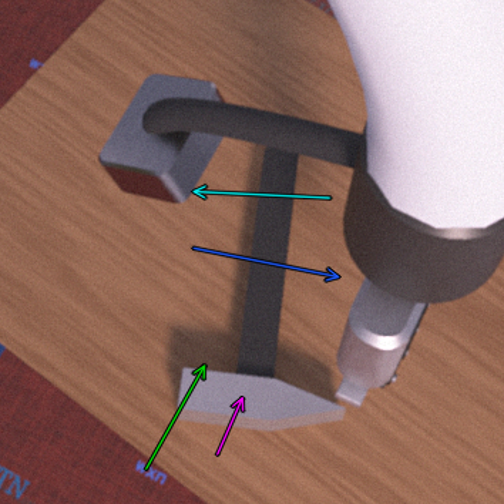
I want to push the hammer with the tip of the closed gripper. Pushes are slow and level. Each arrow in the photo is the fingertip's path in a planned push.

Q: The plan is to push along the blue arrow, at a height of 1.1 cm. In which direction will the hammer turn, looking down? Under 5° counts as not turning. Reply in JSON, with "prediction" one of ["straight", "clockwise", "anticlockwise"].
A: {"prediction": "clockwise"}
